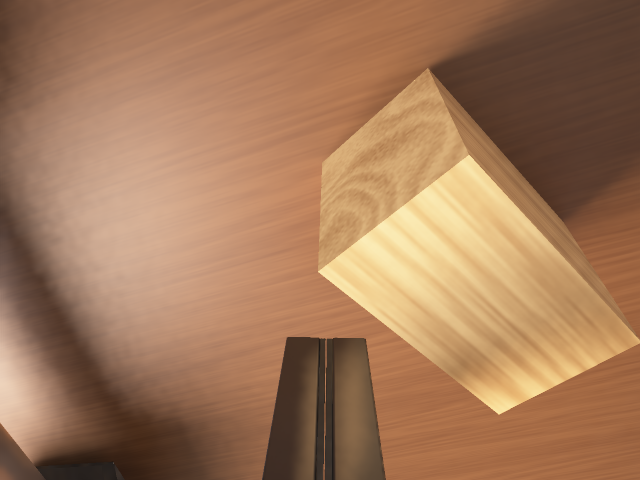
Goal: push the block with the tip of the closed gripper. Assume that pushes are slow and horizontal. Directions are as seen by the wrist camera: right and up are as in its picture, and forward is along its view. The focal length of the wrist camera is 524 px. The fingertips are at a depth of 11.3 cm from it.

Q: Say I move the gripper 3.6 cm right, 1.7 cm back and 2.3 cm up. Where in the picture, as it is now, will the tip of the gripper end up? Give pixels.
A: [524, 246]

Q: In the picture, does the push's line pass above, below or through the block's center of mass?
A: Below it

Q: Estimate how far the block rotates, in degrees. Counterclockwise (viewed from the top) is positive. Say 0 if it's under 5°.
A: 45
